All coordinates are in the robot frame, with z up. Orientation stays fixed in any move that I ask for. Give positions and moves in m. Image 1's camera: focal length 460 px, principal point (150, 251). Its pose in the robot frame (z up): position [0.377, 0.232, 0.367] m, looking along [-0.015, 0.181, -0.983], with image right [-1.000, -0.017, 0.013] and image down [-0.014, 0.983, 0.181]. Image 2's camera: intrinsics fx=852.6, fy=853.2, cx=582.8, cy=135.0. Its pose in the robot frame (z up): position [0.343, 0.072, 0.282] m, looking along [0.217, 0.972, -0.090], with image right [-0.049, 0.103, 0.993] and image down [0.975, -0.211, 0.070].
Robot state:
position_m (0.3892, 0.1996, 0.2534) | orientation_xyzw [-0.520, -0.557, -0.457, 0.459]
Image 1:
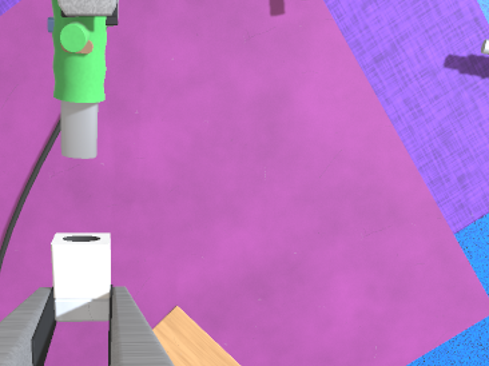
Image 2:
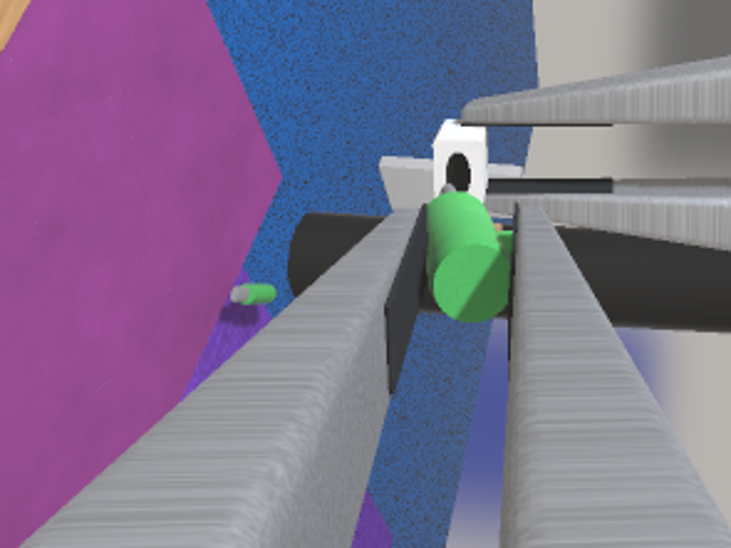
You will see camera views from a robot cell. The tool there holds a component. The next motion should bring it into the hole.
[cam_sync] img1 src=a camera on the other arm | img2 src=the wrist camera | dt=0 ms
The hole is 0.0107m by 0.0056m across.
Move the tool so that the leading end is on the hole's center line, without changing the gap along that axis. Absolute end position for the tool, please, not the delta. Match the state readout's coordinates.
(0.3892, 0.1996, 0.2533)
